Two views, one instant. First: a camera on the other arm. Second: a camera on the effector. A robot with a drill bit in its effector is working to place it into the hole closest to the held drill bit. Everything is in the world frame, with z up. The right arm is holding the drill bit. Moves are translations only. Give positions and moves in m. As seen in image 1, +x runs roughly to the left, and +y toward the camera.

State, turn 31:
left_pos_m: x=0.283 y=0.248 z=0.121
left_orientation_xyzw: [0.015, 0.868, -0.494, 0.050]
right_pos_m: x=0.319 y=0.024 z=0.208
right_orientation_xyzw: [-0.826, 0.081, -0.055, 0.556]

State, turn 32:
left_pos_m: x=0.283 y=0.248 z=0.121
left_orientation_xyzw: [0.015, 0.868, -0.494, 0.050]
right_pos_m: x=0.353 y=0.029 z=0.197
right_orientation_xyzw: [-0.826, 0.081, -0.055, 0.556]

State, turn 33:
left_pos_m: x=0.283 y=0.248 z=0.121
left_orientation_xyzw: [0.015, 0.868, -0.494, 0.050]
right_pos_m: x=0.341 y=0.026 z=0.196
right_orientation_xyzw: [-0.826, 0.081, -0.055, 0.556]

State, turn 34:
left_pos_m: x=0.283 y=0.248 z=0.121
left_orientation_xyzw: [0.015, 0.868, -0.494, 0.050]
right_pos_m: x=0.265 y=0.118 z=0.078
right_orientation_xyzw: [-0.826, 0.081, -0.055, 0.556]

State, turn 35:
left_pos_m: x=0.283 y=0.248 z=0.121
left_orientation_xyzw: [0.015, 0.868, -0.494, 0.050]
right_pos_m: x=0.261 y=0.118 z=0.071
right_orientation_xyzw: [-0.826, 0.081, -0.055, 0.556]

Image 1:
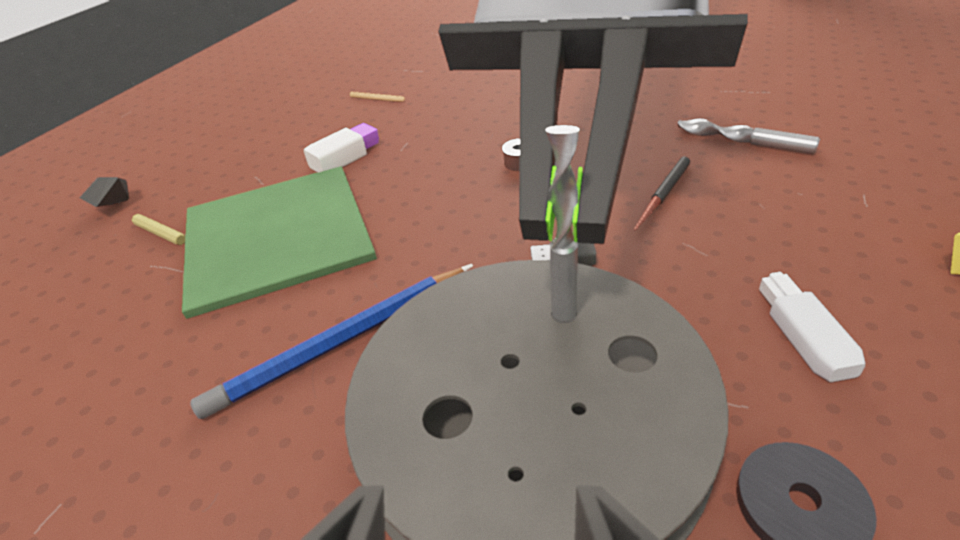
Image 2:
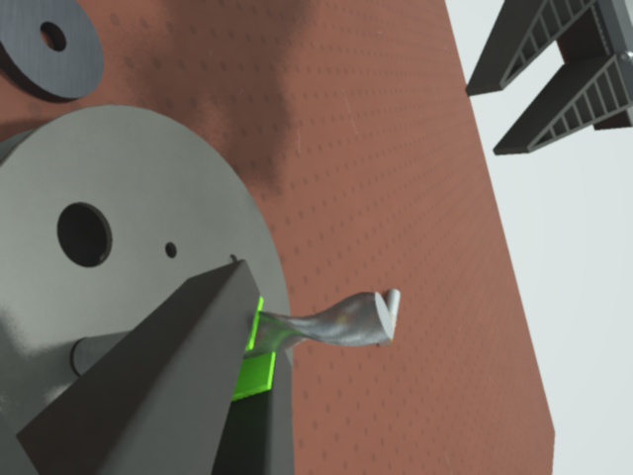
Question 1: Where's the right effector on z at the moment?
0.071 m
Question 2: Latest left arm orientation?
[0.015, 0.868, -0.494, 0.050]
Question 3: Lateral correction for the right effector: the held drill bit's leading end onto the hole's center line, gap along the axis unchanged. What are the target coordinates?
x=0.261 y=0.118 z=0.071
